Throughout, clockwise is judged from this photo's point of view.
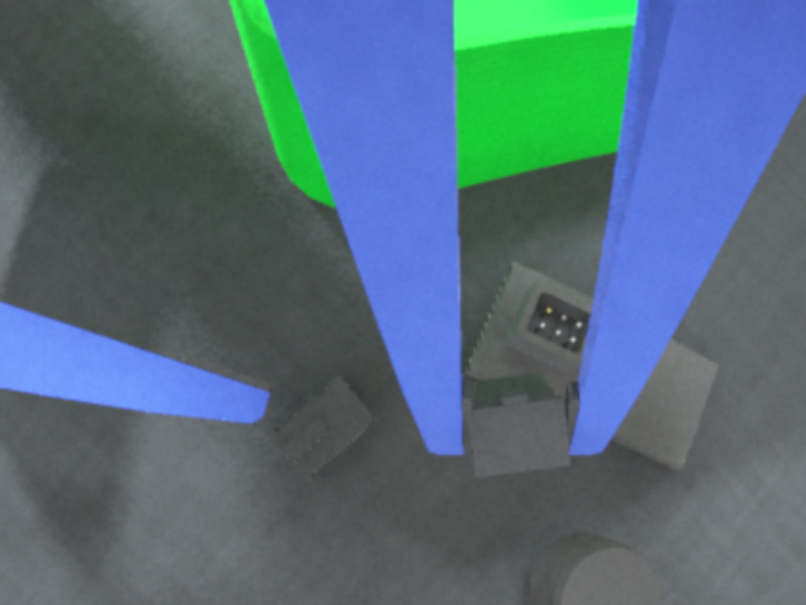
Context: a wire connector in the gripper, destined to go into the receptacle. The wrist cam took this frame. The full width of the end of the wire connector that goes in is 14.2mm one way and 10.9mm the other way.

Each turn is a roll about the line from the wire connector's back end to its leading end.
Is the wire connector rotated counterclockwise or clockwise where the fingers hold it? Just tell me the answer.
counterclockwise
